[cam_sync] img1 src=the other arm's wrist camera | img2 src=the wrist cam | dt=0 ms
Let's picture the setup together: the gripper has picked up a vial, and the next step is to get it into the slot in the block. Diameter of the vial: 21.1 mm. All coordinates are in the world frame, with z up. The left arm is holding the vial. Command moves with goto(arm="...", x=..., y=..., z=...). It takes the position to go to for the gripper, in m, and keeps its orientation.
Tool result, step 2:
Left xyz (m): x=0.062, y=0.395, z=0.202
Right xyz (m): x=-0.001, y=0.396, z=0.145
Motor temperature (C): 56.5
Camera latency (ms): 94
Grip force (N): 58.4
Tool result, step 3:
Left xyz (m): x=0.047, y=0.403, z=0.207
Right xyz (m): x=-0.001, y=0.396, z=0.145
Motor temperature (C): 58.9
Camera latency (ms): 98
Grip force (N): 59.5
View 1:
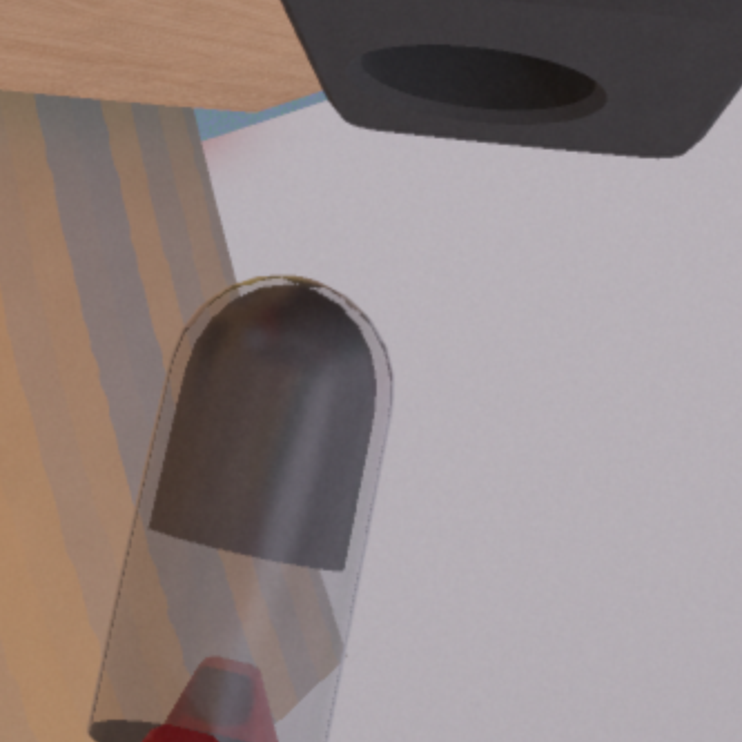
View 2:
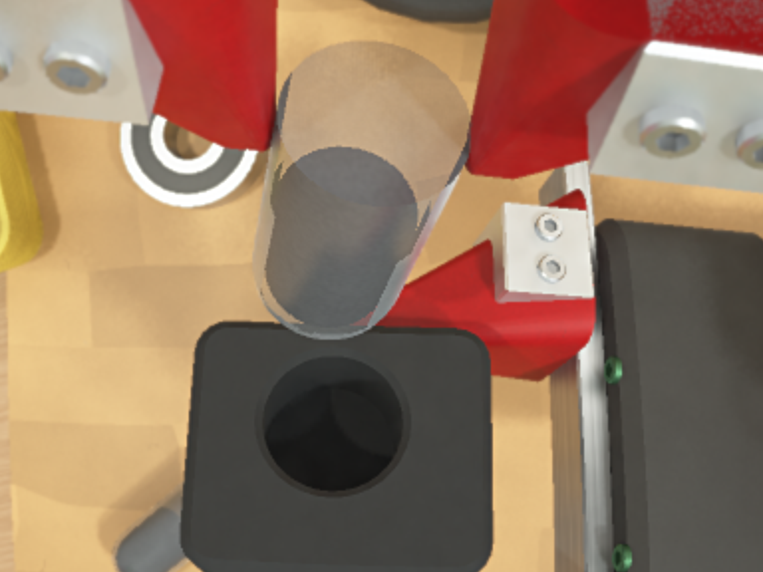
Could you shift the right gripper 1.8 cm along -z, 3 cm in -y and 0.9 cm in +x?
goto(arm="right", x=0.008, y=0.366, z=0.127)
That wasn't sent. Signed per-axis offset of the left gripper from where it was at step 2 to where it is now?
x=-0.015, y=0.008, z=0.005
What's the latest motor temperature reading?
58.9 C
